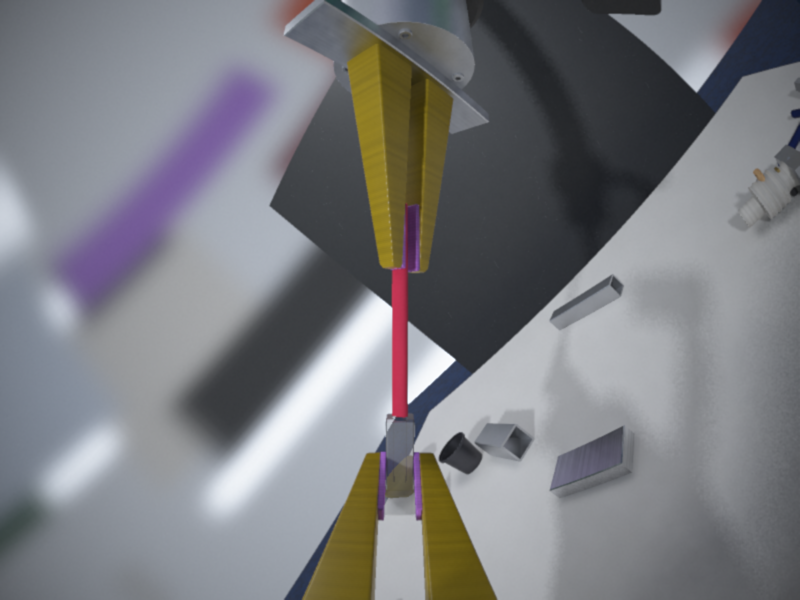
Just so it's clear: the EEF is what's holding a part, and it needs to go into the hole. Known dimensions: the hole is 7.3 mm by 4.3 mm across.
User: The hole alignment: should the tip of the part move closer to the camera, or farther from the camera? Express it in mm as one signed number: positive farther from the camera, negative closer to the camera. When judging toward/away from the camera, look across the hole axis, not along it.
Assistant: 0
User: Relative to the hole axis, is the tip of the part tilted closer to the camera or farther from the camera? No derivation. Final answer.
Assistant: closer
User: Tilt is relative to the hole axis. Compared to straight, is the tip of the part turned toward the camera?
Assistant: Yes
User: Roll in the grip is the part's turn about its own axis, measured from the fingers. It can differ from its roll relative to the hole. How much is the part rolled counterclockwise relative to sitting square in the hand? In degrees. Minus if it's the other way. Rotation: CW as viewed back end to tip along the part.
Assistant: -14
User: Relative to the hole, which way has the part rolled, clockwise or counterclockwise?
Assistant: counterclockwise
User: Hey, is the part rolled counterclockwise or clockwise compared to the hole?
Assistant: counterclockwise
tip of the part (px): (399, 416)
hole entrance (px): (400, 418)
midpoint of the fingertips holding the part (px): (404, 270)
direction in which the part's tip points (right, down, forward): [0.00, 0.98, -0.21]
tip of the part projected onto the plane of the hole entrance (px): (399, 418)
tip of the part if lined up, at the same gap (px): (400, 416)
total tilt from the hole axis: 8°
